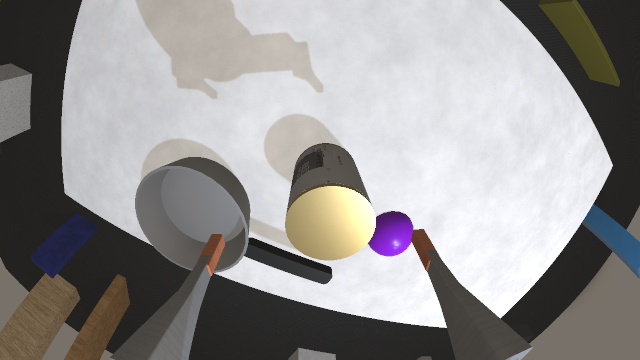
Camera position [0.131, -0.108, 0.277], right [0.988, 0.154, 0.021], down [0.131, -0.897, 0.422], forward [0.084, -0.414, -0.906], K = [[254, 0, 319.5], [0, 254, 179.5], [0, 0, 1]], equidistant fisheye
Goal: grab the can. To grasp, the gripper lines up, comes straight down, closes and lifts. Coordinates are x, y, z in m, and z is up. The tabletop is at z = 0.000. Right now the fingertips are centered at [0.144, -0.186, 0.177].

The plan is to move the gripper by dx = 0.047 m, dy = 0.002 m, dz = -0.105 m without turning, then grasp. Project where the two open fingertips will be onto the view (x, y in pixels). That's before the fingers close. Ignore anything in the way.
[313, 169] and [419, 167]

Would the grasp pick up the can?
No.
